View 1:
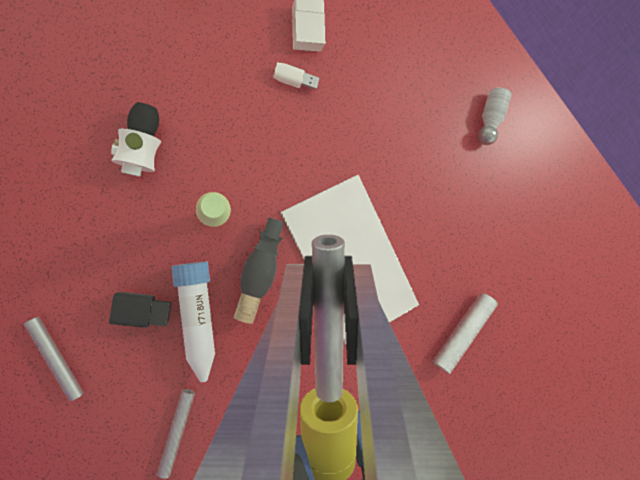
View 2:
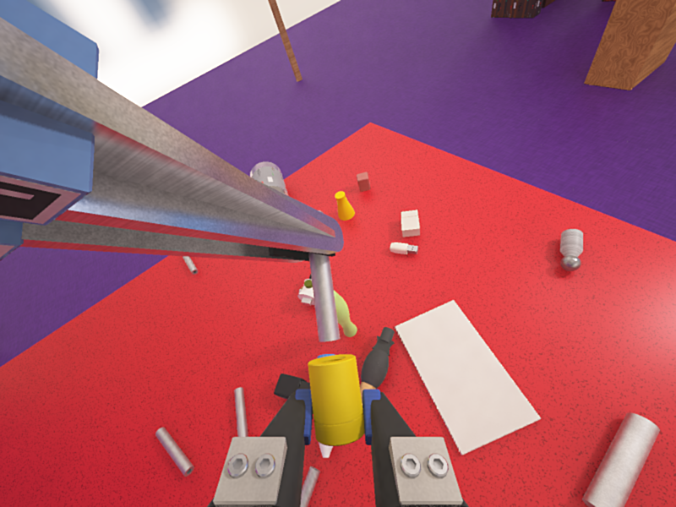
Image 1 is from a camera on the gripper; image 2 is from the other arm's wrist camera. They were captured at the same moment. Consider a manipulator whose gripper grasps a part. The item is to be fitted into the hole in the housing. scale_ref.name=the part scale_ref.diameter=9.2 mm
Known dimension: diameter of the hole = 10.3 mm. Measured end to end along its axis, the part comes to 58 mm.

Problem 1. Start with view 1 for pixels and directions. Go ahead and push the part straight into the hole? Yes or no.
Yes. It's lined up and straight, so guide it straight in.
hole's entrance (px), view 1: (328, 407)
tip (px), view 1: (329, 391)
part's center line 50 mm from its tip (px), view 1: (328, 266)
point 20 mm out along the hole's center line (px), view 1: (328, 364)
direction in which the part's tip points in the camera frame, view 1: [0.02, 0.88, 0.47]
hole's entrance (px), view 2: (331, 359)
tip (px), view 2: (329, 340)
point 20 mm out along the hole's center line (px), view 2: (325, 311)
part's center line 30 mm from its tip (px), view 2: (320, 271)
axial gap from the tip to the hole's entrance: 7.9 mm
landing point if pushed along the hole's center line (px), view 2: (331, 359)
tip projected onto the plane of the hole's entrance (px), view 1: (329, 407)

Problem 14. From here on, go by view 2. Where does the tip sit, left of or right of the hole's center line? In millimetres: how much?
right, 0.1 mm
